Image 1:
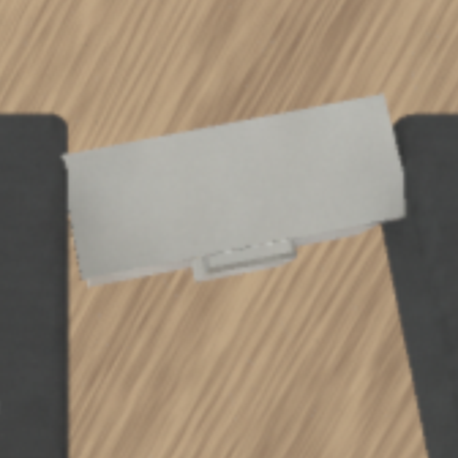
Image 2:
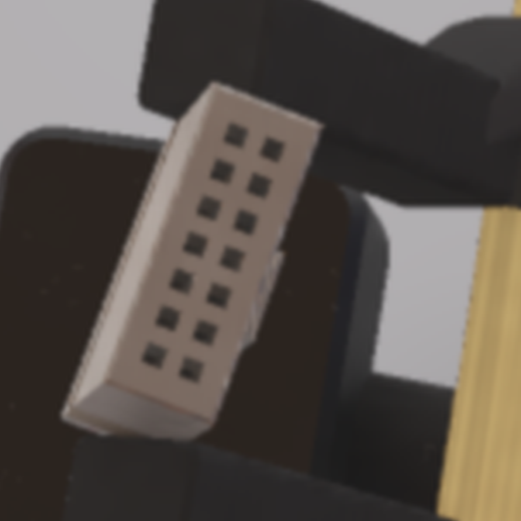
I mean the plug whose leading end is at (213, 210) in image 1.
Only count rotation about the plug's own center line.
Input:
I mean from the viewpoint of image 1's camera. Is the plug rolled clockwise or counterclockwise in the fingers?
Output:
Counterclockwise
